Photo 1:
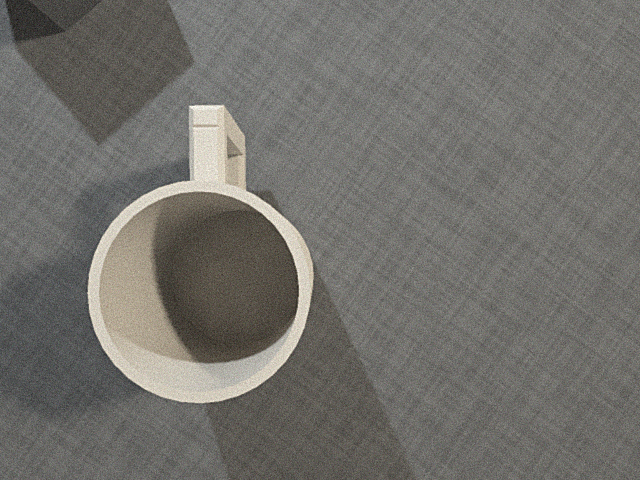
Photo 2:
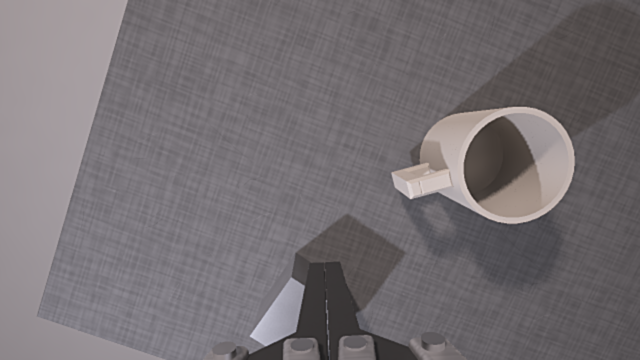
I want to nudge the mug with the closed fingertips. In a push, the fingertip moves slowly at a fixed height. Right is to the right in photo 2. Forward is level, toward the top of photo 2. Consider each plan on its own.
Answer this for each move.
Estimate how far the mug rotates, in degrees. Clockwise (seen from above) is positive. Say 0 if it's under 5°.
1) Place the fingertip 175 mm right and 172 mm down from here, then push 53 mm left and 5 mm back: 40
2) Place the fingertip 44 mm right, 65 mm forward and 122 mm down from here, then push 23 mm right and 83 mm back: -39
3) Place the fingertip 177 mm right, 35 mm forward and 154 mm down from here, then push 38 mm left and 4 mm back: 0
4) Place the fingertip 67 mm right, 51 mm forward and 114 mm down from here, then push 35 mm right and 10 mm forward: 20
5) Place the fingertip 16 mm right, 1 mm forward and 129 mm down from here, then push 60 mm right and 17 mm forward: 0
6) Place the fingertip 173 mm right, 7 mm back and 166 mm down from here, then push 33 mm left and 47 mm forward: -34
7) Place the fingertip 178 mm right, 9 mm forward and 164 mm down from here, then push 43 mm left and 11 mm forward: 0
